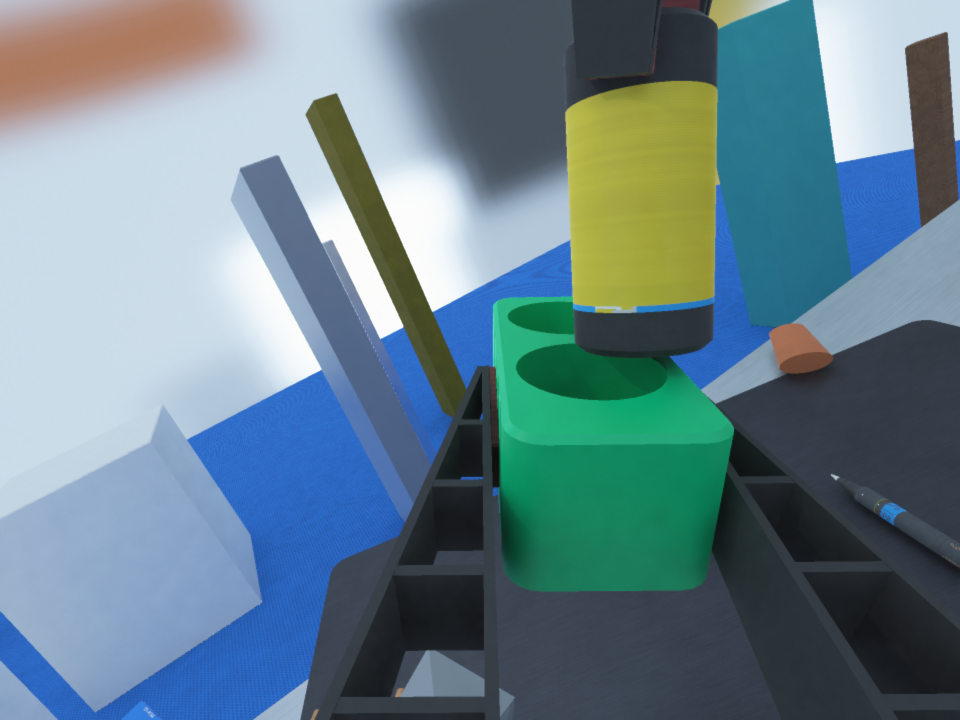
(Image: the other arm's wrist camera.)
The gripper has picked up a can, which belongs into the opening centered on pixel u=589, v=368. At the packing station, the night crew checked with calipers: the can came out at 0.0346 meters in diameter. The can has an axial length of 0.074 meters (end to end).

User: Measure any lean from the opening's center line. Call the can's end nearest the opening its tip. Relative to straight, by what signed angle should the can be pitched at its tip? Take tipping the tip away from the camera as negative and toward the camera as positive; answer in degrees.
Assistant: -9°
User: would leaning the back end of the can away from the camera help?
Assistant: no
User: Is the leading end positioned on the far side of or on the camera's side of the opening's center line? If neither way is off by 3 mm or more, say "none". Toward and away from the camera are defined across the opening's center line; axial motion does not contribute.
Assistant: Far side
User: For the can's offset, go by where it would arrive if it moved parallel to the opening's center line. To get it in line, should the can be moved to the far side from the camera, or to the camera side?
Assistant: To the camera side, 11.2 mm.
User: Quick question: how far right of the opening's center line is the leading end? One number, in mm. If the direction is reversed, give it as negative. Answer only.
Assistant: 12.4
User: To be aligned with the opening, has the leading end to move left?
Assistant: Yes
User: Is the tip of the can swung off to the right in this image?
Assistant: Yes.
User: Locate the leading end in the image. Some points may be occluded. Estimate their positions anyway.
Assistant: (641, 345)
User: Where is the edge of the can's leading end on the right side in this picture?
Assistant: (703, 344)
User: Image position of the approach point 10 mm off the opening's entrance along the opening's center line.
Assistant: (592, 330)
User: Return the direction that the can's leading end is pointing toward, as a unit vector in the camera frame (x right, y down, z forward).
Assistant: [0.08, 0.98, 0.20]
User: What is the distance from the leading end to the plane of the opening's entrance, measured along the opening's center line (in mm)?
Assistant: 3.0 mm
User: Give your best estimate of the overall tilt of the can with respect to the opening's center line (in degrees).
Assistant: 11°
